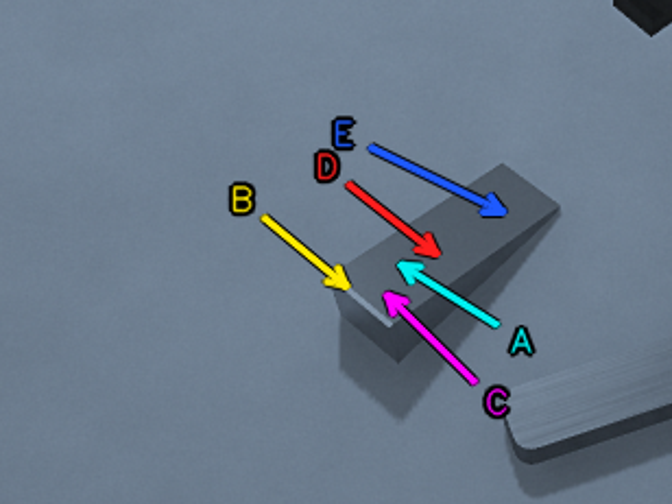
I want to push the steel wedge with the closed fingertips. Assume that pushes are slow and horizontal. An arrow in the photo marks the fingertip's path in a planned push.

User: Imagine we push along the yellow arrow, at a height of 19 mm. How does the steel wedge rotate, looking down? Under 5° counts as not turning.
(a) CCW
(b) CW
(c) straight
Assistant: a
